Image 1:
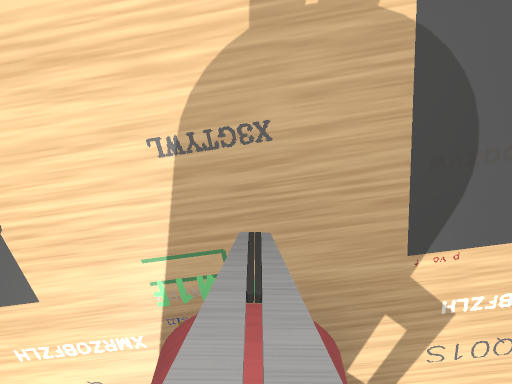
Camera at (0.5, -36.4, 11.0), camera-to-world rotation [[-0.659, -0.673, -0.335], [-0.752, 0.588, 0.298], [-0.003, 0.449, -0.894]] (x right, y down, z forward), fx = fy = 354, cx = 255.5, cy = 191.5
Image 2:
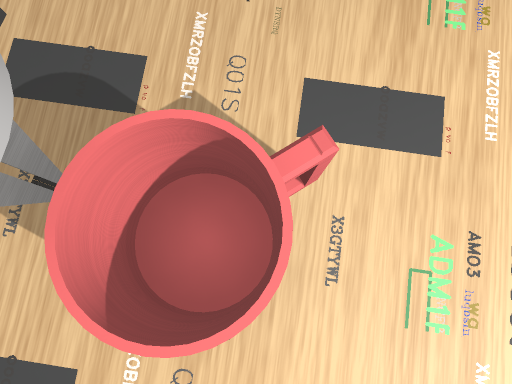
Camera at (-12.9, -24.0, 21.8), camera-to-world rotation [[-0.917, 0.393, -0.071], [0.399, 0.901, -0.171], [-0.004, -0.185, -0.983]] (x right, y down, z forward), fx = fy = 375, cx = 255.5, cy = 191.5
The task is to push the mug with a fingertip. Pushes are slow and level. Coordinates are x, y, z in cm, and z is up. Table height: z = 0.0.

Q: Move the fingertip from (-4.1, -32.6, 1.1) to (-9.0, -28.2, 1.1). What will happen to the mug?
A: It slides along with almost no turn.
